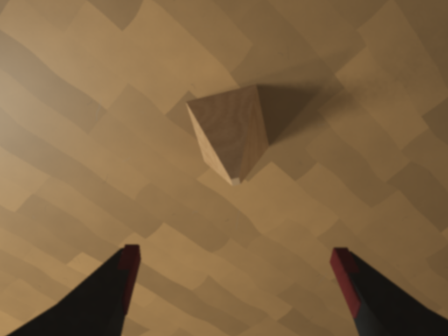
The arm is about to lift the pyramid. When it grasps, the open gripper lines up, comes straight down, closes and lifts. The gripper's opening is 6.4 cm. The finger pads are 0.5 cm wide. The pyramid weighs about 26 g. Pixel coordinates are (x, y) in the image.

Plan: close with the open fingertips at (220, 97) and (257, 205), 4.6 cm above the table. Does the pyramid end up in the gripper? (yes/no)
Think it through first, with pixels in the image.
Way in: clear.
The fingers overlap it by 1.8 cm from their tips.
Width at the pads: 1.4 cm
Once gripped, the pads press on it about 20° from head-on.
Weight: about 26 g
Center of mass: (230, 137), 0.4 cm horizontally from the middle of where it's gripped
The pads can hold that.
Answer: yes
